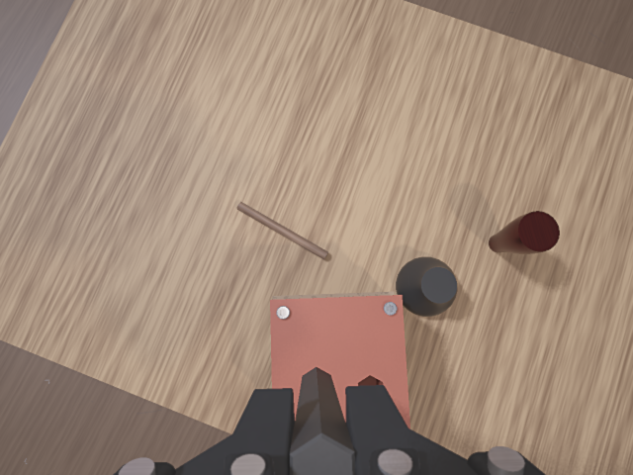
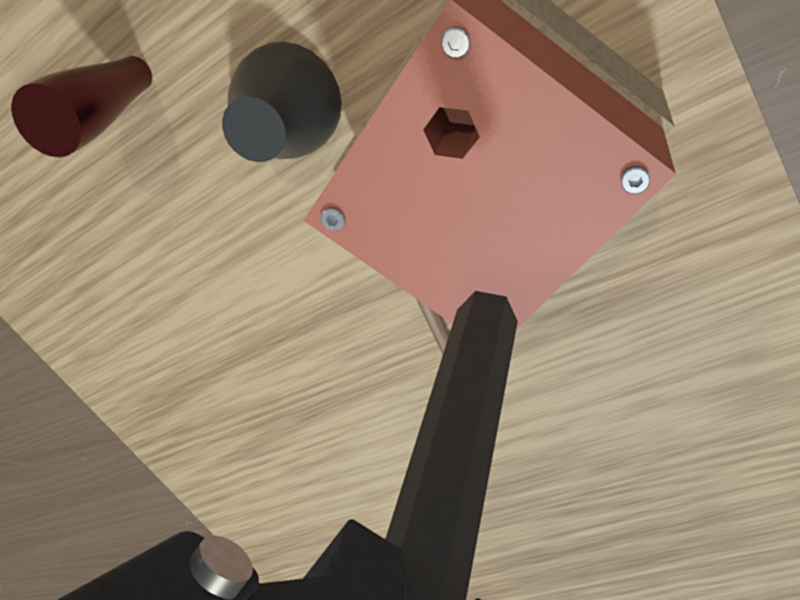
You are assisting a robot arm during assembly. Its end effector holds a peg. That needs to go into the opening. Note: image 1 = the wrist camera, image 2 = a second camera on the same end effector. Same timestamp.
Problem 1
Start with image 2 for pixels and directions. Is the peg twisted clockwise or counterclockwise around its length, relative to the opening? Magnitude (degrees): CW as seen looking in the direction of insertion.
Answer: 0 deg

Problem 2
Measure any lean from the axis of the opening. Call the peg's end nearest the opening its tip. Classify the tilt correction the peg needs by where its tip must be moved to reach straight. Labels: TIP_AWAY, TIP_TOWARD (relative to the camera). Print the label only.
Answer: TIP_AWAY

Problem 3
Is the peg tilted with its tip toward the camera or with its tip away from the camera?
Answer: It's tilted 2° with its tip toward the camera.

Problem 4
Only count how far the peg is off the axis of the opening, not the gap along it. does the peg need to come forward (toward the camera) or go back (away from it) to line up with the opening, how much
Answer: forward, 17.4 mm

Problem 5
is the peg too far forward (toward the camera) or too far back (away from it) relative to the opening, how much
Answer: too far back, 17.4 mm

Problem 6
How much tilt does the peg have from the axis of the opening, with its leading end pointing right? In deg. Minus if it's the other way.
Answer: 1

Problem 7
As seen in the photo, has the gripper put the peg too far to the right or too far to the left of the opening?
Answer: It has put it too far to the right.
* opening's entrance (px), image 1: (370, 390)
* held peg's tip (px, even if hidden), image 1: (316, 383)
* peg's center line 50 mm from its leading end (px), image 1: (319, 421)
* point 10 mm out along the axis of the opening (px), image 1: (374, 395)
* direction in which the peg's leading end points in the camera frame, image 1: [-0.01, 0.18, 0.98]
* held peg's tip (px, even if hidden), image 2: (487, 313)
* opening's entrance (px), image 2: (451, 133)
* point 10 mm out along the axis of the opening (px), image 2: (443, 150)
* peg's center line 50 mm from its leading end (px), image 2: (432, 536)
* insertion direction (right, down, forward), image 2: [0.21, -0.54, 0.82]
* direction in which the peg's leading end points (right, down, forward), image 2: [0.24, -0.55, 0.80]
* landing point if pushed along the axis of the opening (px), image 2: (504, 227)
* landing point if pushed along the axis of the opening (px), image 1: (316, 366)
